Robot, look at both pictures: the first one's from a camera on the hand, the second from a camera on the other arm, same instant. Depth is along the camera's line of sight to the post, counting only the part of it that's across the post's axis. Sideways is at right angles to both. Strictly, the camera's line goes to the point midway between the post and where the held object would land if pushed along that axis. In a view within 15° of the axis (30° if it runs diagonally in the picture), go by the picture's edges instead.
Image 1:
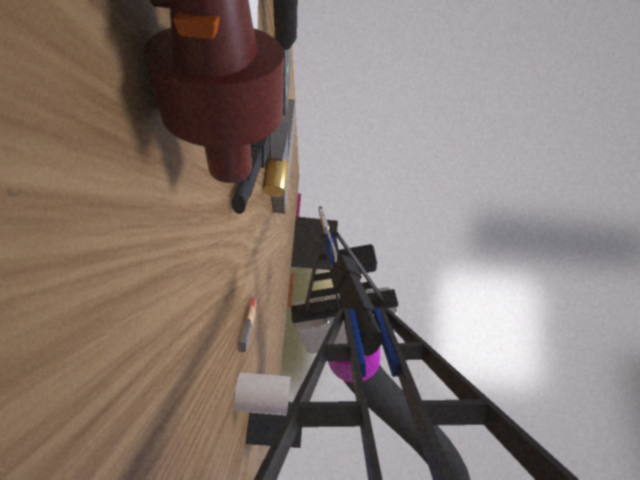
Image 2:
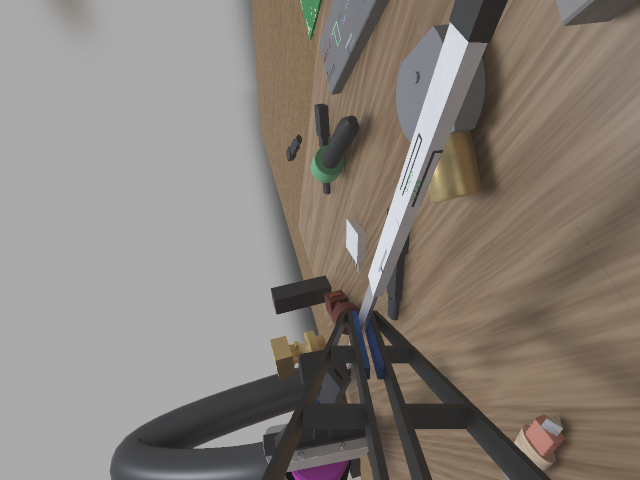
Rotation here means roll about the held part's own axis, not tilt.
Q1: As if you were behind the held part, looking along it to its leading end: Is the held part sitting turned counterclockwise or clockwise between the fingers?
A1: clockwise
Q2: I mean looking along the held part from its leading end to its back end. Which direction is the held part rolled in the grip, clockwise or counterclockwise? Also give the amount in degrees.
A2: counterclockwise, 29 degrees
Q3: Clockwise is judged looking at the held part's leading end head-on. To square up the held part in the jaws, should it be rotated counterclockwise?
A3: no
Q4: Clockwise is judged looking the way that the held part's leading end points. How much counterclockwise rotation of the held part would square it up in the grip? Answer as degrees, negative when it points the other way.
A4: +29
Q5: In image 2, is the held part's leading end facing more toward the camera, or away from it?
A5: toward
